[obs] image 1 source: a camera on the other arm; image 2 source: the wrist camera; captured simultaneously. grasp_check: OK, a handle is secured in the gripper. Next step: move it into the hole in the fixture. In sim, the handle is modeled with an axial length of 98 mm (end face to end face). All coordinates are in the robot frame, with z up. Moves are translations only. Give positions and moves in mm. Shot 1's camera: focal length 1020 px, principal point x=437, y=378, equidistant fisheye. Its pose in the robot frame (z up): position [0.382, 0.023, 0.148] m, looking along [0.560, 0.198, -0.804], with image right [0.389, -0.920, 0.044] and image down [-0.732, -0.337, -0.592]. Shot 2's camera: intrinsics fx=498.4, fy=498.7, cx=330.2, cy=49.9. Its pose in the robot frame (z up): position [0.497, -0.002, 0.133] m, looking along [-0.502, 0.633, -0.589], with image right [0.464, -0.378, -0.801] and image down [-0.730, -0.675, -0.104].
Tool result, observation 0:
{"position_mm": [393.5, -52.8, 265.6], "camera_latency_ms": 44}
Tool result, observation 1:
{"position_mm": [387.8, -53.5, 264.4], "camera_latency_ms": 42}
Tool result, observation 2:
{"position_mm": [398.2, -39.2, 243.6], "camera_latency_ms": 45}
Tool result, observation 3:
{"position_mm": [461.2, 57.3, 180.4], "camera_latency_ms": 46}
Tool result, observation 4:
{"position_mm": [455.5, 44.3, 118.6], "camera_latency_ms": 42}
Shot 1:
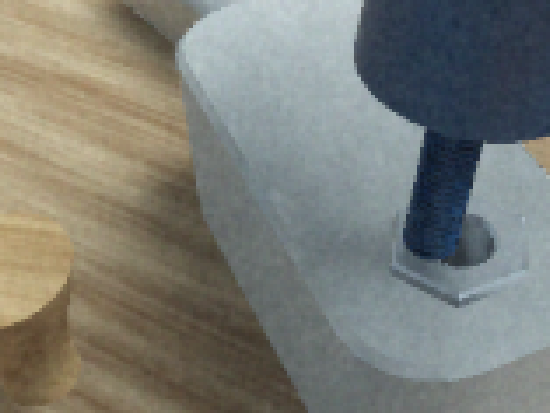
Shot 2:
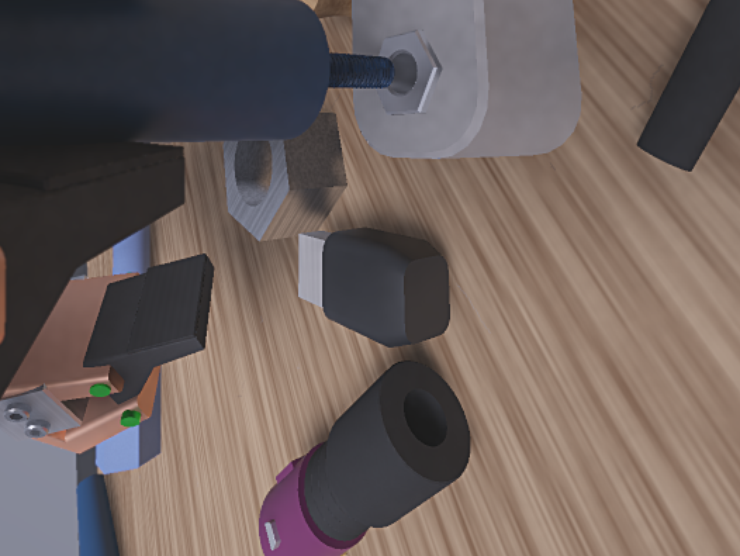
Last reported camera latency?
42 ms

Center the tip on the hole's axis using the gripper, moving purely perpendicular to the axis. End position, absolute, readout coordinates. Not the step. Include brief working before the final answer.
Now at [455.5, 44.3, 118.6]
Move by [2.6, -2.6, 0.0]
x: 455.5 + 2.6 = 458.1
y: 44.3 - 2.6 = 41.7
z: 118.6 + 0.0 = 118.6
=> [458.1, 41.7, 118.6]
